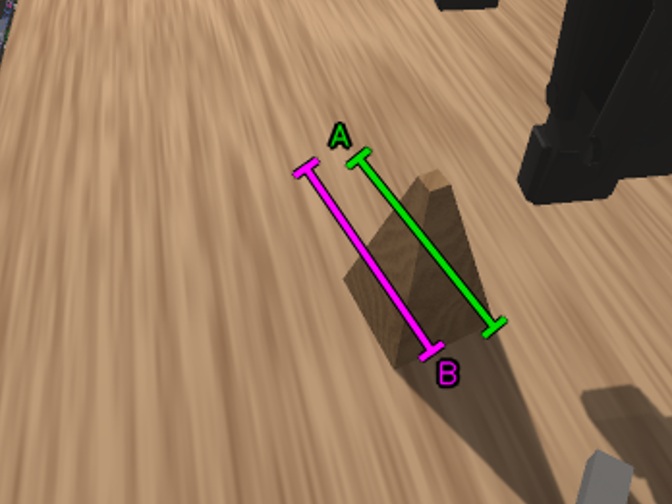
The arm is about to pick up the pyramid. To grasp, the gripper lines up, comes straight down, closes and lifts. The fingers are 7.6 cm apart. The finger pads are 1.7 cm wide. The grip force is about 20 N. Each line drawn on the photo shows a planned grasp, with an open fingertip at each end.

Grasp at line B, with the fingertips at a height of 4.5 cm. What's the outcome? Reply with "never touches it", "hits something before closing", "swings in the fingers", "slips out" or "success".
never touches it
